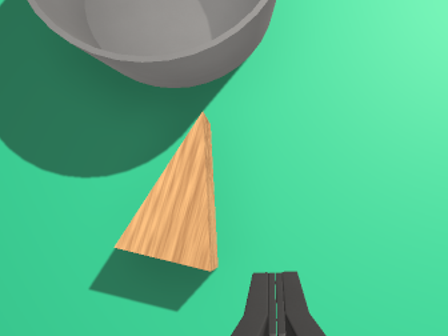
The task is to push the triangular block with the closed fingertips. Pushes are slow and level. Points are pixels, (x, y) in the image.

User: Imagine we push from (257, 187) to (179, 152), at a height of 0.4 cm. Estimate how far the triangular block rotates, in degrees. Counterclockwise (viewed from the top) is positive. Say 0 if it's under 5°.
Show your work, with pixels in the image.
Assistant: In the image, it goes mostly left.
The center of mass is at (182, 209). Projected to the push's height, it's at (186, 210).
The push's line passes above the center of mass.
Pushing left, above the center of mass, turns it counterclockwise.
Answer: 42
